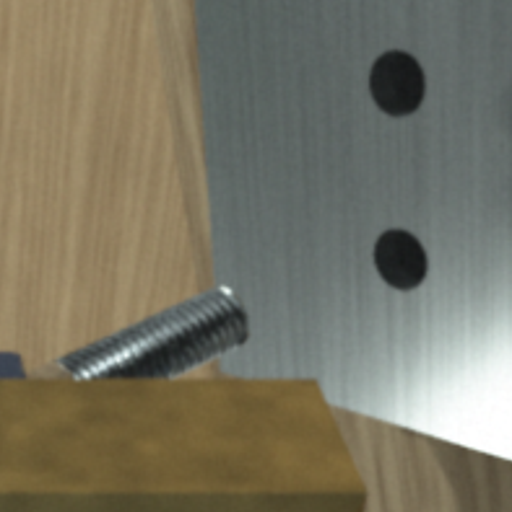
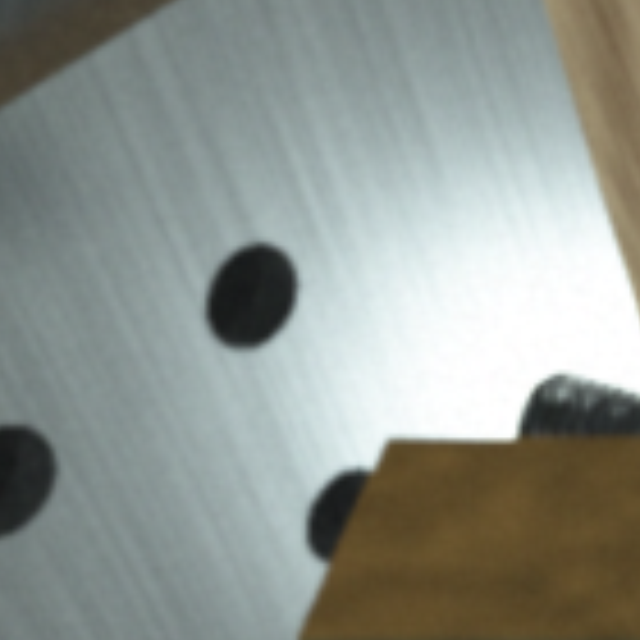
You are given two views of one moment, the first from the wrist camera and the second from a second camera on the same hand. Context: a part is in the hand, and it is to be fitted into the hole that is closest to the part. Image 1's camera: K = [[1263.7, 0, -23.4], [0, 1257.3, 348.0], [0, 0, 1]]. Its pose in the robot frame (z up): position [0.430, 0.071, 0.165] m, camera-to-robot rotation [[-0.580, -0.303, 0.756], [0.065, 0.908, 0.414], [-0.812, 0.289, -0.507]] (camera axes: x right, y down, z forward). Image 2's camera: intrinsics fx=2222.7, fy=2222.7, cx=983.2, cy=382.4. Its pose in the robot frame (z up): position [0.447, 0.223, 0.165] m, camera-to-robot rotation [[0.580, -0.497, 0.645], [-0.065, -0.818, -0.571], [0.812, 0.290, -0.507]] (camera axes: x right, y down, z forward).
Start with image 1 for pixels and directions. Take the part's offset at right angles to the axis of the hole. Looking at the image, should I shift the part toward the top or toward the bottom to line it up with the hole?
Shift it toward the bottom of the image.

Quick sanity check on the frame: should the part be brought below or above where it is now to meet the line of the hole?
Below

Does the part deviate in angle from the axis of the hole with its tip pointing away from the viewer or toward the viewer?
Toward

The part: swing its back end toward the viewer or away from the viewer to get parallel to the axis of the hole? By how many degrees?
3.8 degrees toward

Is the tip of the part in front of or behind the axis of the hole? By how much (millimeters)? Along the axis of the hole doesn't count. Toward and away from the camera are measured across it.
0 mm
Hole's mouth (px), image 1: (400, 259)
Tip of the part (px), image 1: (228, 316)
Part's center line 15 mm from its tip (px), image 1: (133, 360)
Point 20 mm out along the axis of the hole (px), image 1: (297, 299)
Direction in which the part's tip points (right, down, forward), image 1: [0.82, -0.36, 0.45]
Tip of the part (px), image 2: (552, 422)
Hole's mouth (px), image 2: (252, 297)
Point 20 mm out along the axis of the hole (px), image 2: (430, 371)
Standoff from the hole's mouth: 31 mm
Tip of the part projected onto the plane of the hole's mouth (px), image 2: (264, 301)
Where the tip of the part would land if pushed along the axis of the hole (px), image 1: (395, 251)
